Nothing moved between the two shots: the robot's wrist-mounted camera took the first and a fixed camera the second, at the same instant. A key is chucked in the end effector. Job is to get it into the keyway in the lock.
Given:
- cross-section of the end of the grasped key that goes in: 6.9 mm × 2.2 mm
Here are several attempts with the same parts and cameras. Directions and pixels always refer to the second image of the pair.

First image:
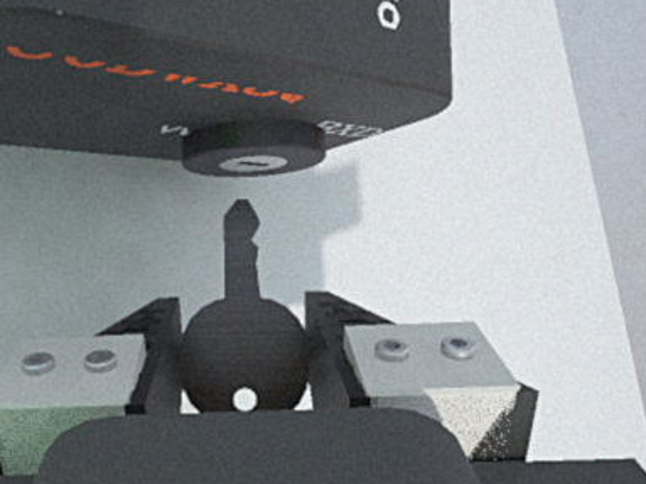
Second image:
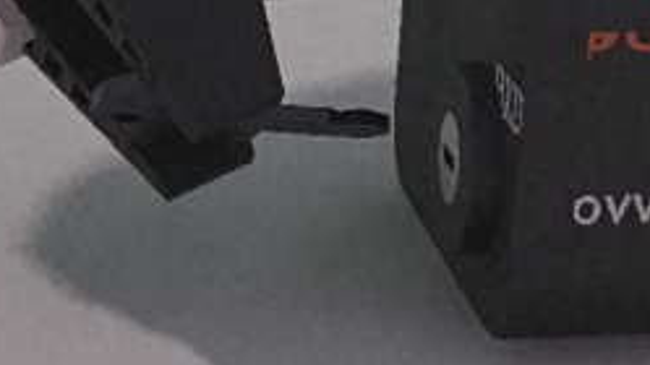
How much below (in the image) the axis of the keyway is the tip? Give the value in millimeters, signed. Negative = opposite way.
-4.8

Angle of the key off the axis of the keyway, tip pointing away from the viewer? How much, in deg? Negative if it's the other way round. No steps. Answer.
-3

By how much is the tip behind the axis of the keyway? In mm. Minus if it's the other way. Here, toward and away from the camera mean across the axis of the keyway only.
4.1

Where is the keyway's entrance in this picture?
(449, 158)

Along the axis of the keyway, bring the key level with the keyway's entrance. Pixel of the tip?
(443, 124)

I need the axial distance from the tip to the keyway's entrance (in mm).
7.8 mm

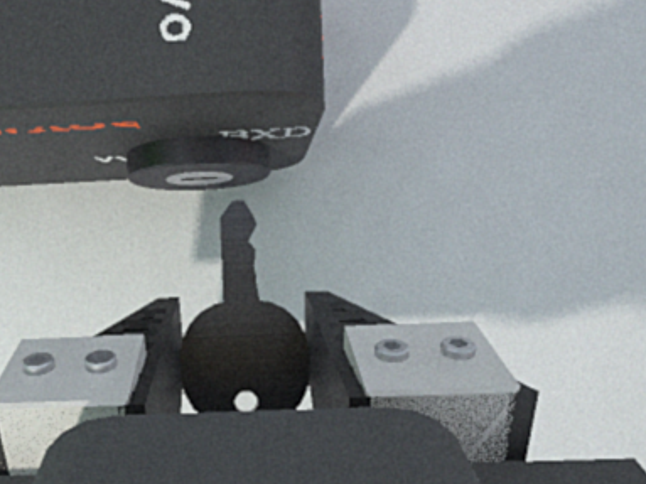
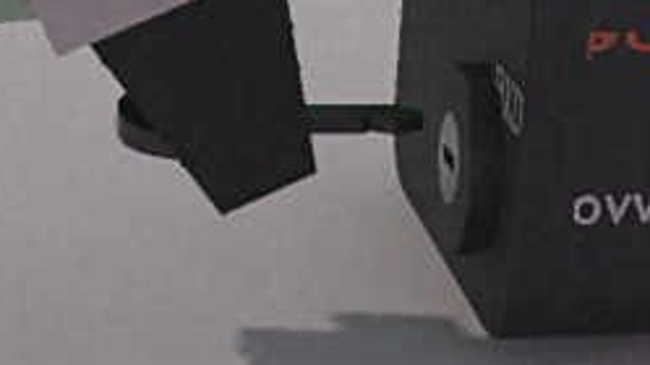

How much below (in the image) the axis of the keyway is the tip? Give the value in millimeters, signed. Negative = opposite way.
-5.4

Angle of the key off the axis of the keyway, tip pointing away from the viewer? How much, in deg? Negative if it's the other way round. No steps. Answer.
0

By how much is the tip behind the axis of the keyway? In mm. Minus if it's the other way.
-9.4

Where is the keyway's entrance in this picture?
(449, 158)

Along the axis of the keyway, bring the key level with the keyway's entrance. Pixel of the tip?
(464, 119)

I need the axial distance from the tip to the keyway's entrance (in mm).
6.0 mm

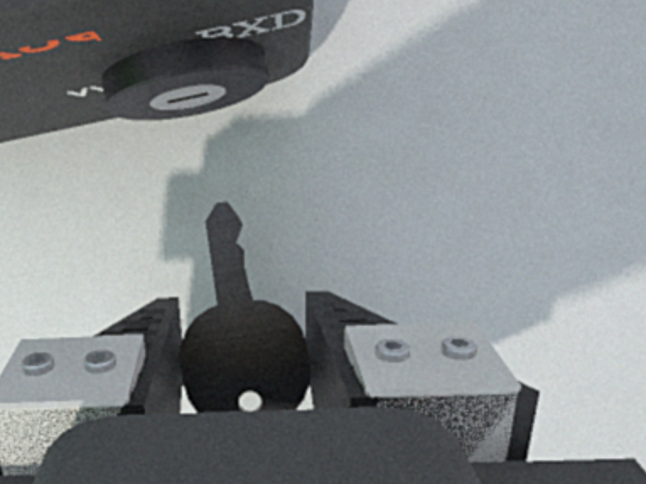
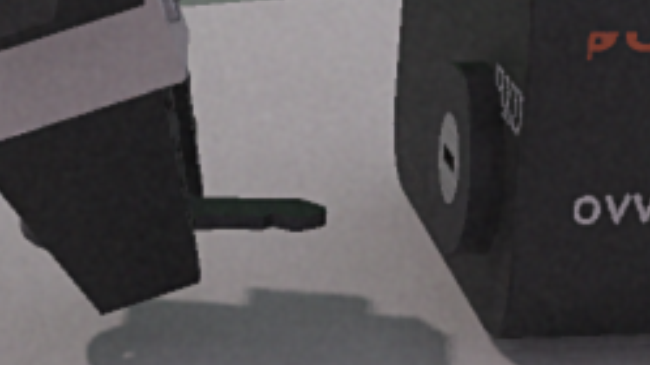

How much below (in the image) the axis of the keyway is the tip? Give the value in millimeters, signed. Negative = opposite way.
7.9

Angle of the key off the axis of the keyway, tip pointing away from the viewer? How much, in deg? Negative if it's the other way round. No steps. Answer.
-1

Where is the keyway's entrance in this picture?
(449, 158)

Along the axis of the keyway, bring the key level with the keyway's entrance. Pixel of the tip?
(447, 214)

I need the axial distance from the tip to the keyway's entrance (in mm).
17.5 mm

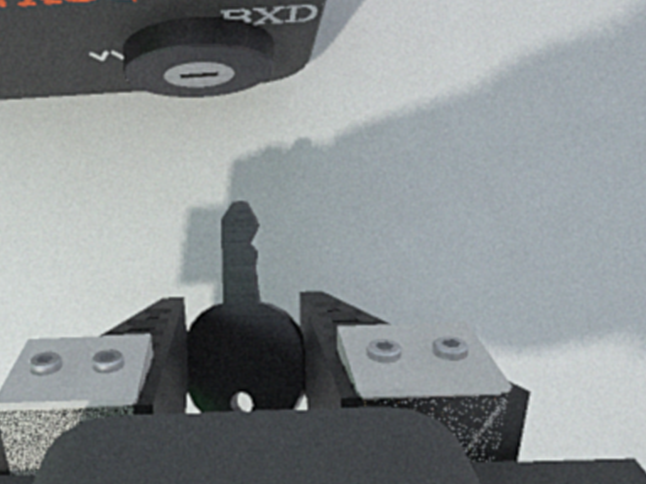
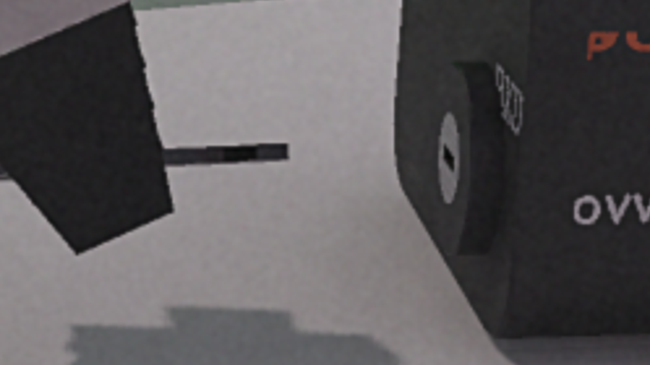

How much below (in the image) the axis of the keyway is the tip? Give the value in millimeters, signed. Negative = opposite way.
-1.1

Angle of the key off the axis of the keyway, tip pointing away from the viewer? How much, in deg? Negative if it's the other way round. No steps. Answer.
-2

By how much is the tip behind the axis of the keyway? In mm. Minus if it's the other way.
-7.3

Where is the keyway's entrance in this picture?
(449, 158)

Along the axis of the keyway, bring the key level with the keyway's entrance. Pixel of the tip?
(460, 150)

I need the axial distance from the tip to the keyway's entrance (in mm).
24.1 mm
